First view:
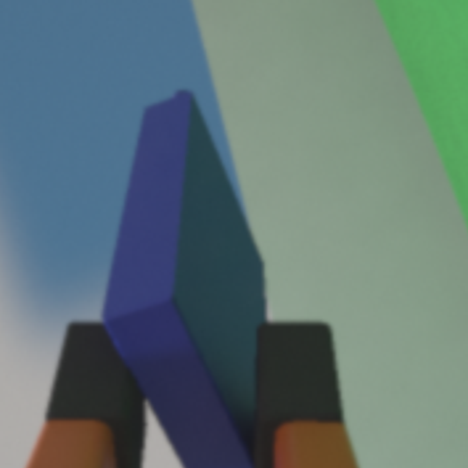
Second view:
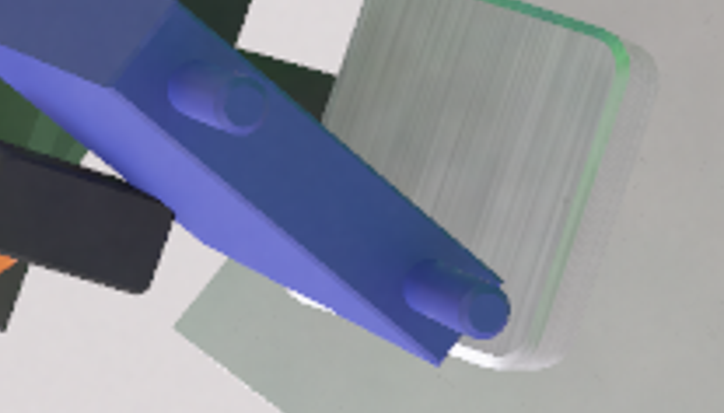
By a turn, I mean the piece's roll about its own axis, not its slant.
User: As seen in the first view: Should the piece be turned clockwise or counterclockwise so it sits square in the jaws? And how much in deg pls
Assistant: clockwise, 20.6°
